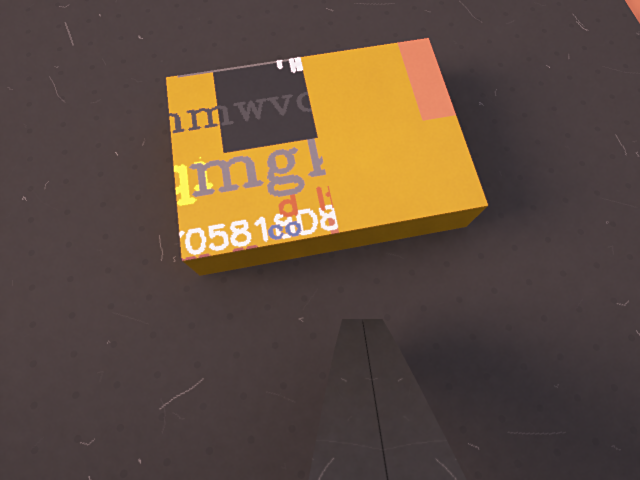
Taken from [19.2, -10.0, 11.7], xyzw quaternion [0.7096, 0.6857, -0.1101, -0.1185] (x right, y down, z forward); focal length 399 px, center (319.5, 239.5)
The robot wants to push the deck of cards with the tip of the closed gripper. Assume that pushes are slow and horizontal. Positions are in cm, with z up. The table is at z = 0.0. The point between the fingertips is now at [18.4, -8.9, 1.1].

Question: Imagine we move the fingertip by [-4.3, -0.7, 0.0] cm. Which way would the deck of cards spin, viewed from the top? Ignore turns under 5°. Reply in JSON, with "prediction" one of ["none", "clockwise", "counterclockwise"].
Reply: {"prediction": "none"}

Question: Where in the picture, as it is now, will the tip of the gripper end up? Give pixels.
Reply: [328, 190]

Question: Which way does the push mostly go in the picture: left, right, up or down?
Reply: up

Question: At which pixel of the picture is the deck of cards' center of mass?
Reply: [318, 152]

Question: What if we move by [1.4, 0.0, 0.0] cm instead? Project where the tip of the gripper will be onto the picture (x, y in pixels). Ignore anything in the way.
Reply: [364, 400]
